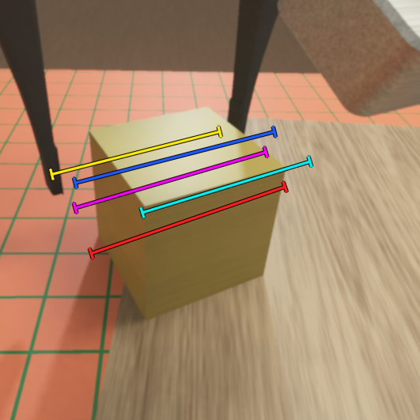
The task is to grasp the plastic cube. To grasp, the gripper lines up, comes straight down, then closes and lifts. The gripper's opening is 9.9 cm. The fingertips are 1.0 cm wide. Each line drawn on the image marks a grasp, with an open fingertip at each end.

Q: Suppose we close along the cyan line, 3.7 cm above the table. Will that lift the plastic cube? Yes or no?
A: No
